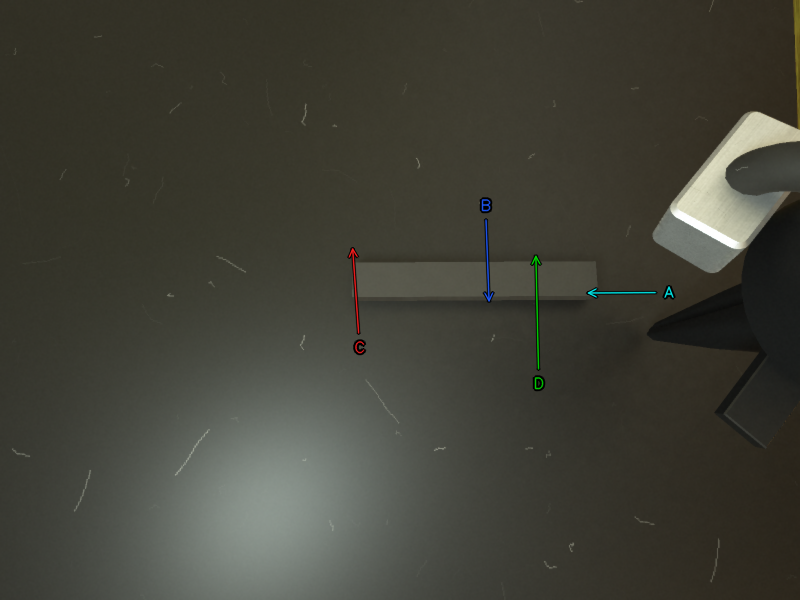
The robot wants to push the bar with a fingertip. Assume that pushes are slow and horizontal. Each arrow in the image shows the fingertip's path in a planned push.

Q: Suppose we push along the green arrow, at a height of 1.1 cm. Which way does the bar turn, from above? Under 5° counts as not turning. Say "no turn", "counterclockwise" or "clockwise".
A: counterclockwise
